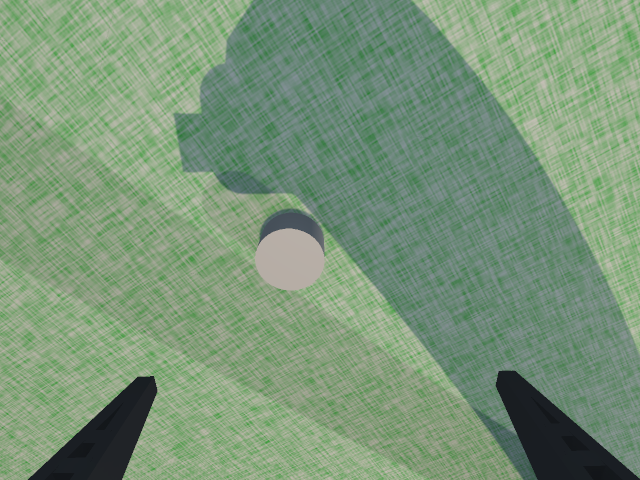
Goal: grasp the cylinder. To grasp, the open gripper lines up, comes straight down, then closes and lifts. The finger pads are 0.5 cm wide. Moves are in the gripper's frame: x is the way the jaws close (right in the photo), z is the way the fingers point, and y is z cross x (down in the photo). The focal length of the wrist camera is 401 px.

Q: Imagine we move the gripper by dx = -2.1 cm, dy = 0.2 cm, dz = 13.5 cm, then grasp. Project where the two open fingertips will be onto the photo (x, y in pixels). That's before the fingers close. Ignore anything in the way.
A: [208, 210] and [361, 207]

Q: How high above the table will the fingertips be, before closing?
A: 1.5 cm

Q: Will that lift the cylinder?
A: No.

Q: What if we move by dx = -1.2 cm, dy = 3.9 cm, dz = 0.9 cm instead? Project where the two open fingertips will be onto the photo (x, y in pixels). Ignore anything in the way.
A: [150, 459] and [425, 455]

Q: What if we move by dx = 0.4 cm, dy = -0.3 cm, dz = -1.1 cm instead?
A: [152, 408] and [535, 402]
